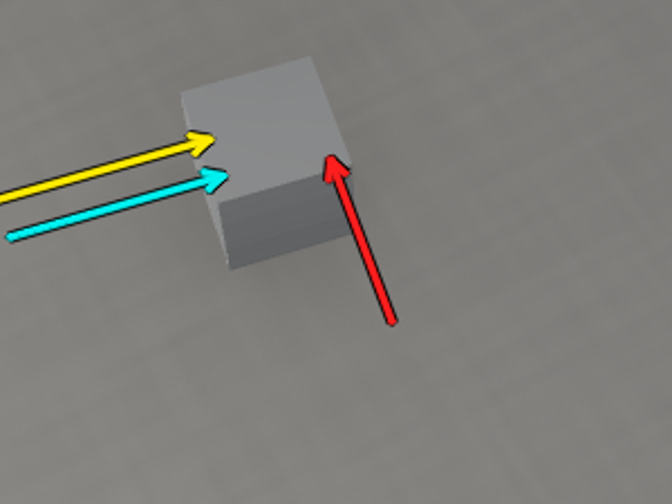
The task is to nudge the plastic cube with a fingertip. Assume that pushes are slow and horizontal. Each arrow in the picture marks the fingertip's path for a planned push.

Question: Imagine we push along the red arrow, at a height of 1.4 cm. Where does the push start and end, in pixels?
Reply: From [392, 321] to [330, 159]

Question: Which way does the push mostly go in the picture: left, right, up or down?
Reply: up

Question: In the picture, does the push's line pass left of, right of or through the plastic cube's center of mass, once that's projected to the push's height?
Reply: Right of it

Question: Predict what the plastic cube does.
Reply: It slides, and turns counterclockwise by about 20° (seen from above).
